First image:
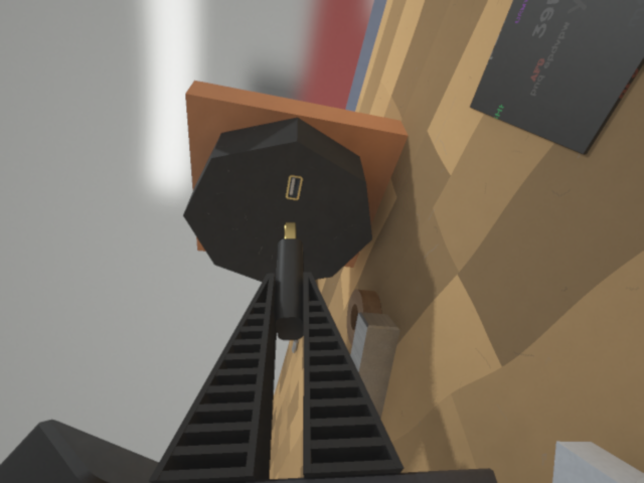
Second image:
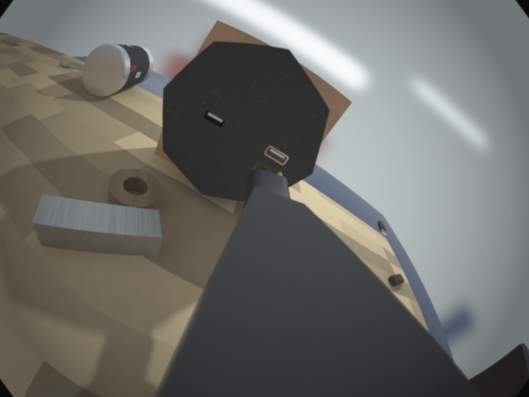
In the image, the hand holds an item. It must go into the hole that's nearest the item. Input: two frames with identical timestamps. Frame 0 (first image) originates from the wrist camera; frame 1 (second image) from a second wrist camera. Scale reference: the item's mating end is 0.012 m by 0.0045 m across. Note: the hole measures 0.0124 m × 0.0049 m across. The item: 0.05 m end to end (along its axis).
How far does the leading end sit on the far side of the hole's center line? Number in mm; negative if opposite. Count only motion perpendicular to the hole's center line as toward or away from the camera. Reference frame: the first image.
+5.1
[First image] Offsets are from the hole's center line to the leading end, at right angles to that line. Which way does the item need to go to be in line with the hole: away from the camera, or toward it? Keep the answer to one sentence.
It needs to go toward the camera.
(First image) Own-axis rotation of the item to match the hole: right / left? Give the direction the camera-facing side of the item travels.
Right
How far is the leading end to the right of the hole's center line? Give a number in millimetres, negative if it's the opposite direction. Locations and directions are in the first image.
-0.5
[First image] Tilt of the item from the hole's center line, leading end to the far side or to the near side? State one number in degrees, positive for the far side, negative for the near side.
+3
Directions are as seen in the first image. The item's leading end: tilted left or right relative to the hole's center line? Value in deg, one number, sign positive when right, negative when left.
-1
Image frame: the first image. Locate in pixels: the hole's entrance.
(294, 188)
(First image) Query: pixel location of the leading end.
(291, 233)
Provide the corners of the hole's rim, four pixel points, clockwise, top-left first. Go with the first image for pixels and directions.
(290, 176), (301, 178), (297, 198), (287, 197)
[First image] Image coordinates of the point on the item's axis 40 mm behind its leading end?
(290, 305)
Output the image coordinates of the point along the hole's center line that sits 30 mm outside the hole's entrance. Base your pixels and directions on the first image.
(292, 228)
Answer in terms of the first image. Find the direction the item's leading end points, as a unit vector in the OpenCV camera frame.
[-0.06, -0.66, 0.75]
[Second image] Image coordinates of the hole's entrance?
(276, 155)
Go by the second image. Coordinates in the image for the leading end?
(267, 169)
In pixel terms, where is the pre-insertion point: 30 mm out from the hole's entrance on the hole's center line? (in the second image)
(276, 177)
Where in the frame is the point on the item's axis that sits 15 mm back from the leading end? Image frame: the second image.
(267, 186)
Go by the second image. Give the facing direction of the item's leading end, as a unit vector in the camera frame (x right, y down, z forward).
[0.01, -0.55, 0.83]
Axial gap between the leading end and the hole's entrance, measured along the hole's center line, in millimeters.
27.4 mm
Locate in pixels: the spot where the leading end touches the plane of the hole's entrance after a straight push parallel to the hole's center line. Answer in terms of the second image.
(269, 151)
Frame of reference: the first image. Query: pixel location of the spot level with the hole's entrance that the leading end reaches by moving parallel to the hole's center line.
(292, 196)
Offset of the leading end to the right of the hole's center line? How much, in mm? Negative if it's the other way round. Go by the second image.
-4.4
